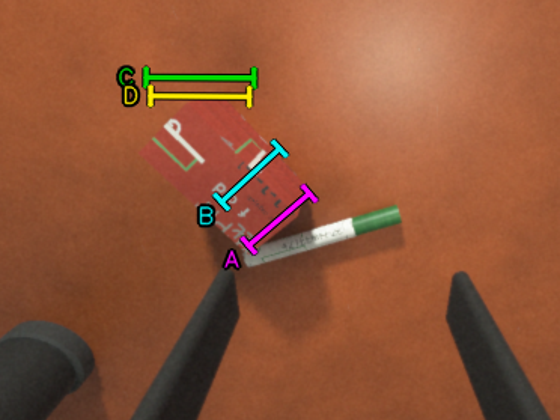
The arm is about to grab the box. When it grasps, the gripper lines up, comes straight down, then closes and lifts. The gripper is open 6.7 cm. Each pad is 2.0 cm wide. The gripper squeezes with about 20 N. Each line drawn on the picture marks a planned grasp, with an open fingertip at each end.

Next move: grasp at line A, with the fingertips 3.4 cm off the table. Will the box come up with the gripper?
Yes.
